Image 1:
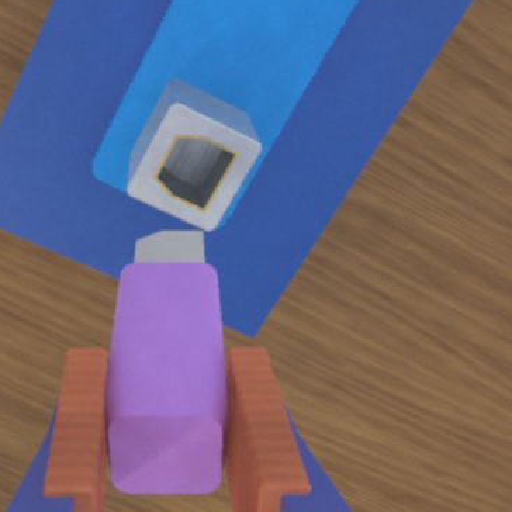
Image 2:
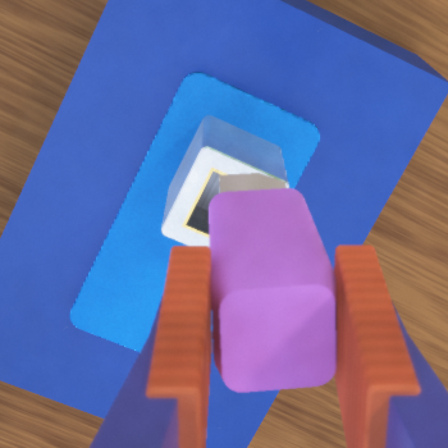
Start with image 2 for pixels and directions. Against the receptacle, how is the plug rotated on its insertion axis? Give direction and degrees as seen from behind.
Anticlockwise 28°
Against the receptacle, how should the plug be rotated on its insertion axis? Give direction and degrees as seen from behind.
Clockwise 28°
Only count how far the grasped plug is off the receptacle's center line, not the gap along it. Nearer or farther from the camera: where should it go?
farther
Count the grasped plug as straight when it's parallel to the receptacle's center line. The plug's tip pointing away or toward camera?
away
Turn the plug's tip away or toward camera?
toward
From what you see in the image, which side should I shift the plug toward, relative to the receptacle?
The left
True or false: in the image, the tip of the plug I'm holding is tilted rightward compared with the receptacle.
False
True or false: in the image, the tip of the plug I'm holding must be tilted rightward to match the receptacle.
True
